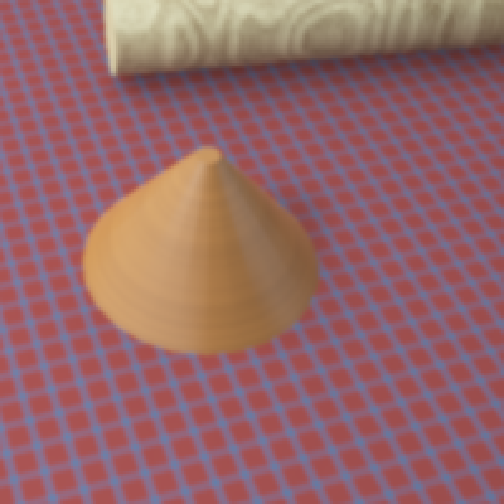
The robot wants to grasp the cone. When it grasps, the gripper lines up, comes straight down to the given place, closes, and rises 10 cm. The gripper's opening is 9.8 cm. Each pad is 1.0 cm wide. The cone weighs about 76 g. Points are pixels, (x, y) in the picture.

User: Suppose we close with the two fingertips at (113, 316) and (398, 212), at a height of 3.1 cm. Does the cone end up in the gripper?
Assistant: No.
